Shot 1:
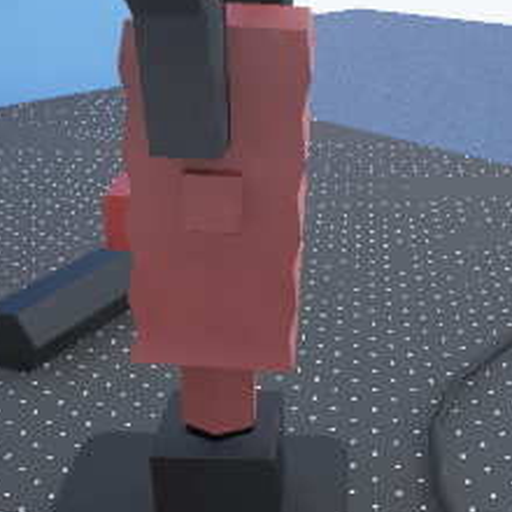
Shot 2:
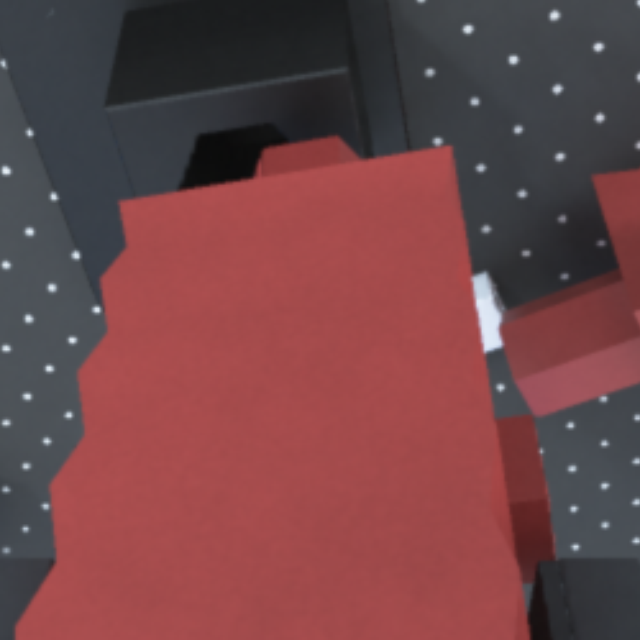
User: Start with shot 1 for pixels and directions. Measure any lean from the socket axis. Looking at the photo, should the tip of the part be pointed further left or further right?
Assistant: It should be pointed further right.
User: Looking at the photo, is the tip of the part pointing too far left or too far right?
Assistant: It's pointing too far left.
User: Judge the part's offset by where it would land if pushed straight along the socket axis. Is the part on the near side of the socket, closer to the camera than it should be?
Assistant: Yes
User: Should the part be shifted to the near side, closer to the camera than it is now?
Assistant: No
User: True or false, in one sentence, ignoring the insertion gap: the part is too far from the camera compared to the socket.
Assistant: False, it is not too far from the camera.
